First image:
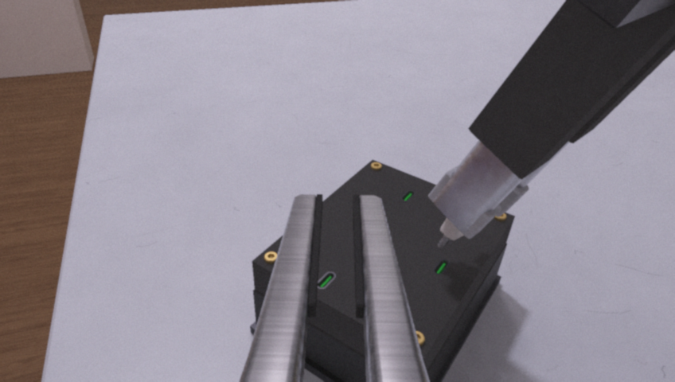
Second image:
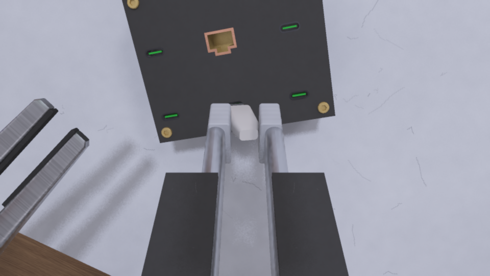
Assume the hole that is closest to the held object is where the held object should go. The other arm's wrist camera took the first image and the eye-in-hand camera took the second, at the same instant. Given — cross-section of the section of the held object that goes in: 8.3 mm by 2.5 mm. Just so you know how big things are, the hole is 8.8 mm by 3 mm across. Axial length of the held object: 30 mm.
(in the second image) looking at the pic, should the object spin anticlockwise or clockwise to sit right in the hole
anticlockwise
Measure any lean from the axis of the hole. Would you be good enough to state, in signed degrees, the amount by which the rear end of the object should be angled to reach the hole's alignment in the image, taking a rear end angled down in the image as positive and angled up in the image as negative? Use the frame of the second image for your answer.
-11°
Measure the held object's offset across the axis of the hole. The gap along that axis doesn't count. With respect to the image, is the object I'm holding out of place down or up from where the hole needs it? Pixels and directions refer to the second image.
up
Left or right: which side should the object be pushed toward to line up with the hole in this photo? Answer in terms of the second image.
left
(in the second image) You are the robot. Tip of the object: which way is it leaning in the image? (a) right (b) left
b
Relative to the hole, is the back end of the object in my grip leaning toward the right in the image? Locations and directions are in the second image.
Yes
